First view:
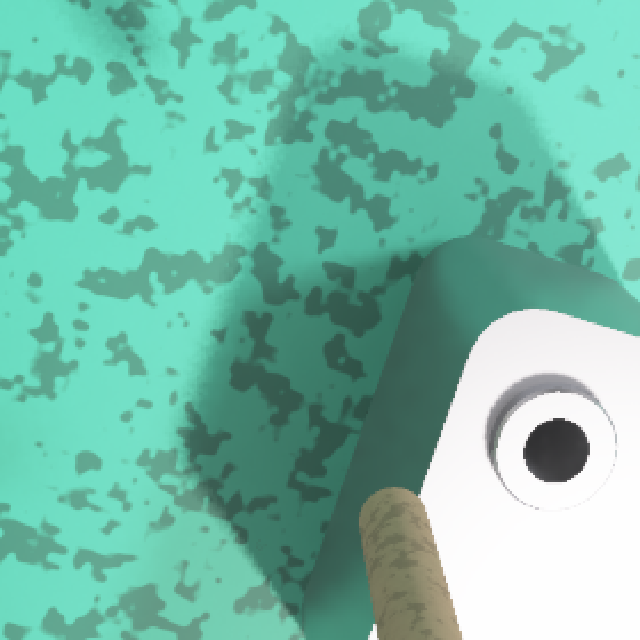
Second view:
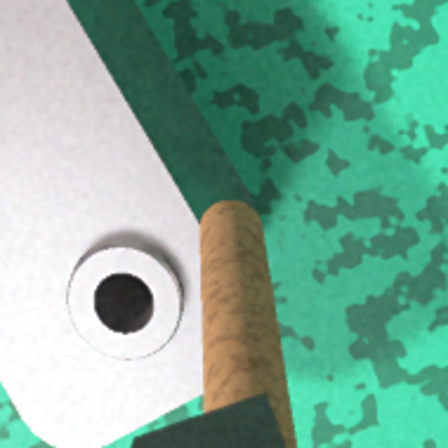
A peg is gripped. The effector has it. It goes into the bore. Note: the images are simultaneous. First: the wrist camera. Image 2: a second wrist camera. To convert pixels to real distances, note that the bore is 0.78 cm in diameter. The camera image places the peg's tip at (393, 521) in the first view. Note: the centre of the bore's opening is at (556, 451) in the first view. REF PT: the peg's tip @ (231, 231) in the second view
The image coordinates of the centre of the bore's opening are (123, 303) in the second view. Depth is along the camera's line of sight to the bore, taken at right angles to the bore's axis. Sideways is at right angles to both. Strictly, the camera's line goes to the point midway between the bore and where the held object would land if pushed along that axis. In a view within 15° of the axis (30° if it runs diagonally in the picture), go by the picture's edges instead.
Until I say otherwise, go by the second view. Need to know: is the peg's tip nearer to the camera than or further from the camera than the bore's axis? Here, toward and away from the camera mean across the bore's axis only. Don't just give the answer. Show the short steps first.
The second view: leading end at (231, 231), bore at (123, 303)
The first view: leading end at (393, 521), bore at (556, 451)
Let g be the gap along the axis, d the offset away from the second view's camera, and s the offset to the right in the second view
s ≈ 10.2 mm
In the second view it looks -10.6 mm out along the axis: 0.43 g + 0.9 d - 0.06 s = -10.6
In the first view it looks -17.5 mm across the axis (right is positive): 0.99 d + 0.13 s = -17.5
Solving: g = 16.6 mm, d = -19.0 mm
Answer: Nearer
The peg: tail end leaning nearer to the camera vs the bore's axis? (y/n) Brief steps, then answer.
If it were straight, the peg would be seen about 22° from end-on
It's seen about 20° from end-on
Its tail end leans 22 - 20 = 2° nearer to the camera, so its leading end points further from the camera
Answer: Yes
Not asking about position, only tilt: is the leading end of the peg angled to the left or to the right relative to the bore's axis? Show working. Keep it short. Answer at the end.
Leading end at (231, 231)
30 mm back along its center line: (242, 357)
If it were straight, that would be at (212, 364)
The difference has a component of 27.7 px to the right
At about 11.71 px/mm, that's 27.7 / 11.71 = 2.4 mm
Its tail end leans asin(2.4 / 30) = 5° that way, so its leading end points to the left
Answer: Left
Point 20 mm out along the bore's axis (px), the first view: (611, 529)
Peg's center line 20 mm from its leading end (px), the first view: (414, 612)
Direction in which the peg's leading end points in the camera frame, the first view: [-0.04, -0.06, 1.00]
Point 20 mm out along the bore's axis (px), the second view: (99, 383)
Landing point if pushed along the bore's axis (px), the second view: (238, 179)
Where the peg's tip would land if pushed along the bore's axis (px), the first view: (369, 455)
